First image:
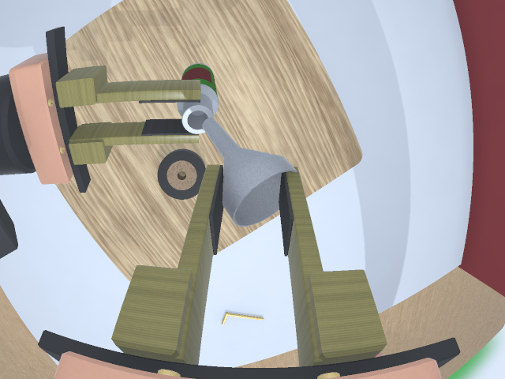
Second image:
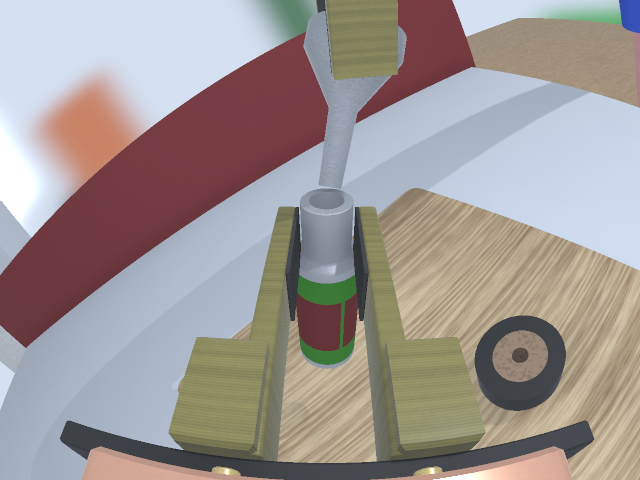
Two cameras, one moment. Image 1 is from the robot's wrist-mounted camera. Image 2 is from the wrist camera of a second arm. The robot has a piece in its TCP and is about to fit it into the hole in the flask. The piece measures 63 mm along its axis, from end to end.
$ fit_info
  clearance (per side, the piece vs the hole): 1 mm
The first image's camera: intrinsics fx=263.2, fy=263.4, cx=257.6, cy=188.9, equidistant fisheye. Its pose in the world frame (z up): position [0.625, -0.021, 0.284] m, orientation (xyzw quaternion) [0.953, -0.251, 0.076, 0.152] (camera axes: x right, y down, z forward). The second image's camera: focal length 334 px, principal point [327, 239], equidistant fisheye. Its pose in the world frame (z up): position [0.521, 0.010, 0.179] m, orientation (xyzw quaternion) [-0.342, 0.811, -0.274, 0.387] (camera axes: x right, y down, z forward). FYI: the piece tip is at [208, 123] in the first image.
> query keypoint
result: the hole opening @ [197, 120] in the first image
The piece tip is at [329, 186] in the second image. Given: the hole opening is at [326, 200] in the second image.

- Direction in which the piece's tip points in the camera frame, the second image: [-0.17, 0.96, 0.20]
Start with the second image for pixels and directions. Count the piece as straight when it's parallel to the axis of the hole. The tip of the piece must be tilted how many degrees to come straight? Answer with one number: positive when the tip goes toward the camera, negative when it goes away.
-24°
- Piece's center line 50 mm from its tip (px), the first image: [253, 181]
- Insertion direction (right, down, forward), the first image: [-0.20, -0.65, 0.73]
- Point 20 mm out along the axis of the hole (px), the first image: [198, 136]
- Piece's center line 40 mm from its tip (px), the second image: [347, 84]
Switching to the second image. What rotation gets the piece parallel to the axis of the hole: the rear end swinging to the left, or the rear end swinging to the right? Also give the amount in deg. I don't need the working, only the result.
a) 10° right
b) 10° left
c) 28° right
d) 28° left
b
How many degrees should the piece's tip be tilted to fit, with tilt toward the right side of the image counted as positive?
10°
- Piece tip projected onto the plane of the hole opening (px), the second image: [329, 191]
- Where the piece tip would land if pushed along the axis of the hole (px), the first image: [208, 122]
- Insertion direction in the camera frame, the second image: [0.00, 0.81, 0.59]
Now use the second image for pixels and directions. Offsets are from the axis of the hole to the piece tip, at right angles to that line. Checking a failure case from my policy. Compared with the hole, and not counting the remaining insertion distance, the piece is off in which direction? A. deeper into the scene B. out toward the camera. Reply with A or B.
A
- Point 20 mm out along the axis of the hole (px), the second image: [326, 148]
